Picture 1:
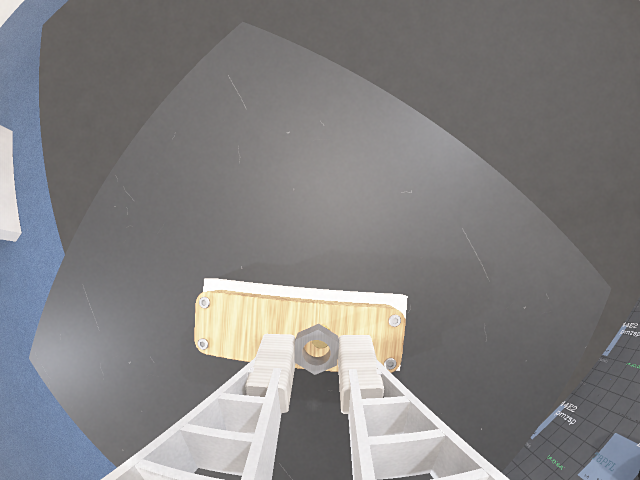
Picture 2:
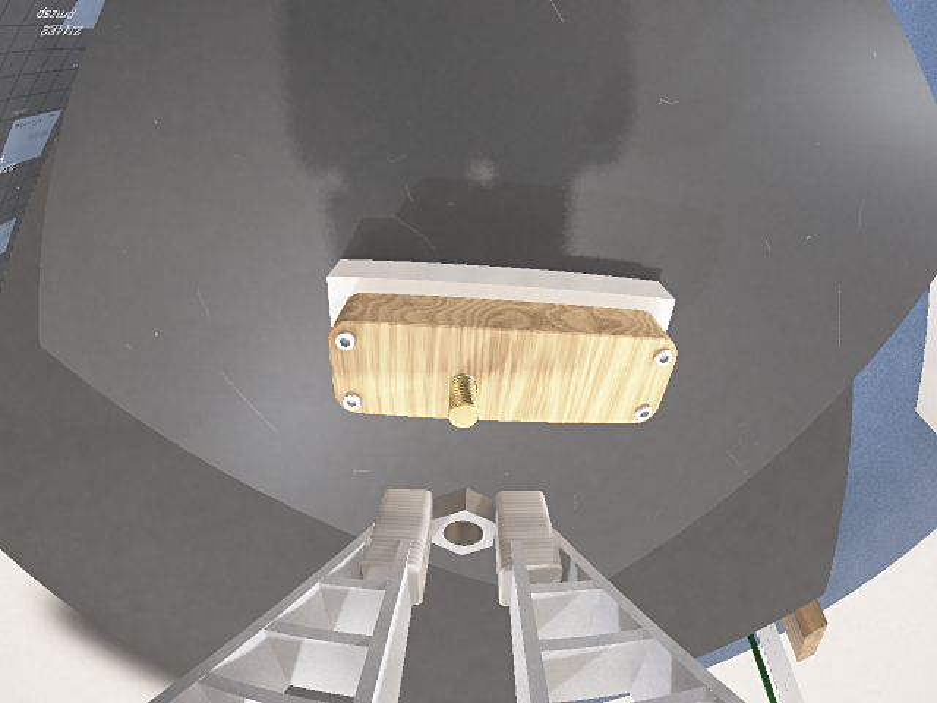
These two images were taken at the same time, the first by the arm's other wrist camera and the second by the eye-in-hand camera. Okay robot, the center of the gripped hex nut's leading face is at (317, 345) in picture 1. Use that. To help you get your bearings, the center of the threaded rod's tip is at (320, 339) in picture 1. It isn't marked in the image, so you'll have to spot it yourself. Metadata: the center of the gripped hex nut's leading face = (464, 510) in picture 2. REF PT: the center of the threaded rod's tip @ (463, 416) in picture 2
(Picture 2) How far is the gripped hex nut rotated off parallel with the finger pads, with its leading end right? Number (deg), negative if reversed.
0

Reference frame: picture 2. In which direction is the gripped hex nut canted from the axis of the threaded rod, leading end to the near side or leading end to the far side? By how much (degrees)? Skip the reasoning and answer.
far side, 6 degrees

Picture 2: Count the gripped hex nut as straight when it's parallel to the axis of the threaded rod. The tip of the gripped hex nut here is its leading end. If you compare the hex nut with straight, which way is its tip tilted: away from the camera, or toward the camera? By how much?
Away from the camera, 6 degrees

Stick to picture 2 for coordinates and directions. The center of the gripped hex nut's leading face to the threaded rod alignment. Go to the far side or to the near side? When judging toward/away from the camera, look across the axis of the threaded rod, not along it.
near side

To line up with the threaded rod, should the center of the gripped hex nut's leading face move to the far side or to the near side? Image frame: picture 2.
near side
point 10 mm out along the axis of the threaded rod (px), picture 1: (319, 345)
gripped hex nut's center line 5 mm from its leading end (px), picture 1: (316, 350)
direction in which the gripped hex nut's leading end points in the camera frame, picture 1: [0.00, 0.02, 1.00]
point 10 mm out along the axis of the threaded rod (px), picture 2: (463, 444)
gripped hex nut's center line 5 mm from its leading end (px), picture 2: (463, 527)
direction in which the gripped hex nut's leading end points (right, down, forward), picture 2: [0.00, -0.42, 0.91]
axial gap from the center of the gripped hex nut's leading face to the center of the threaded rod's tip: 26 mm
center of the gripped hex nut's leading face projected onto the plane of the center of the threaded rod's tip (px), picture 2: (464, 429)
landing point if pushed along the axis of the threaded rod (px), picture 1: (320, 329)
